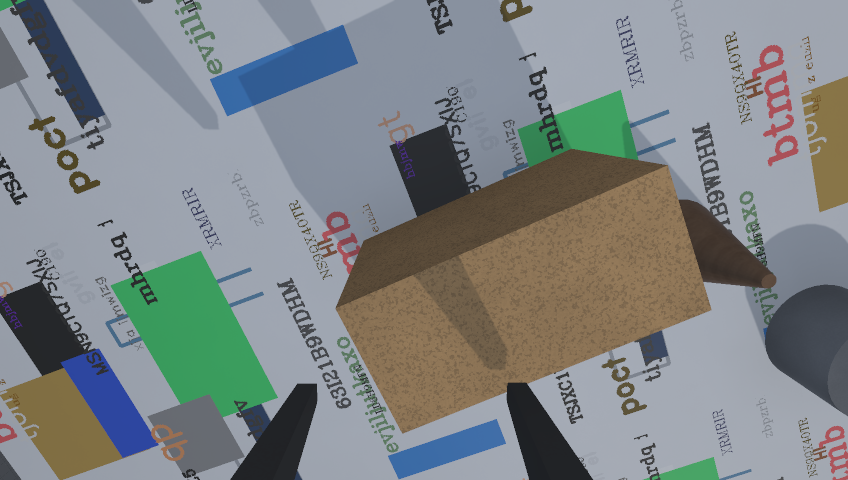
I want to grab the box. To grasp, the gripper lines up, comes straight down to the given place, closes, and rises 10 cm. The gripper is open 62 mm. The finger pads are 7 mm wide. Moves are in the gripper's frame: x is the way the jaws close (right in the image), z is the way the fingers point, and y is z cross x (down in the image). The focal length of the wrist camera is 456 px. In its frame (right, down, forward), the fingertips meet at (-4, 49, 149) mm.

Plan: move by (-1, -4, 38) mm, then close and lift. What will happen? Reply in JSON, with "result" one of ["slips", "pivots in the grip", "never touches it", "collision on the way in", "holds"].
{"result": "collision on the way in"}
